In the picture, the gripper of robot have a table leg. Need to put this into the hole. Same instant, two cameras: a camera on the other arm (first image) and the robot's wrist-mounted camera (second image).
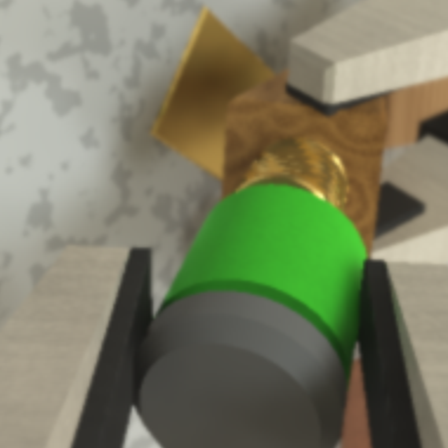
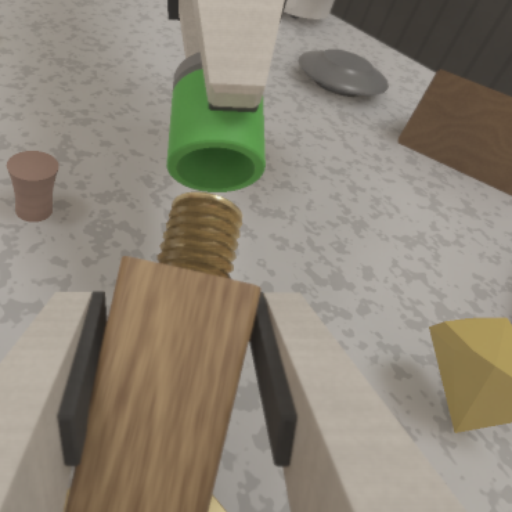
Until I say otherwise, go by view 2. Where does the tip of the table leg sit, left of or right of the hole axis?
Left
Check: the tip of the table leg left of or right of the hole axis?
Left
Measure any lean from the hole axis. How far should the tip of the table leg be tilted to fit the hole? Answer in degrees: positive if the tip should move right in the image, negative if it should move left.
-9.8°
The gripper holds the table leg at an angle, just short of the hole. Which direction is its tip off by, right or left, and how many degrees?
Right, 9.8 degrees
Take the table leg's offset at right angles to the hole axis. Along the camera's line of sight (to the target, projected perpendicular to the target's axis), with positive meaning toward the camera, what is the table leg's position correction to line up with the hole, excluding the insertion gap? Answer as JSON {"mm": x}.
{"mm": 2}
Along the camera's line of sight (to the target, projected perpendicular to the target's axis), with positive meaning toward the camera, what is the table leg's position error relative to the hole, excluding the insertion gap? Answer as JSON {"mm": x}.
{"mm": -2}
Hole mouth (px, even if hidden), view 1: (282, 258)
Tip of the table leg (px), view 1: (278, 227)
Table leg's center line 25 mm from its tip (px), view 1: (305, 169)
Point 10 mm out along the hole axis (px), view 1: (296, 216)
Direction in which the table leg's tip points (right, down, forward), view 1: [-0.20, 0.23, -0.95]
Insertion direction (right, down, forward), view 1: [-0.22, 0.39, -0.90]
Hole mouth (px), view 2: (215, 169)
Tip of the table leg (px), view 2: (207, 209)
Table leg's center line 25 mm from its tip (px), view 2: (181, 322)
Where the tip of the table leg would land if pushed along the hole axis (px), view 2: (208, 174)
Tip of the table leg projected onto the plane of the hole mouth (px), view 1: (264, 263)
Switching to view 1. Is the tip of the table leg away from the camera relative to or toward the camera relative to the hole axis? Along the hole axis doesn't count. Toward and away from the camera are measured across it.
Away
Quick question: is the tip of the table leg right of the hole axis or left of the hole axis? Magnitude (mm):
2 mm left
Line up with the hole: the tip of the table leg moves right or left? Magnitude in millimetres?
2 mm right
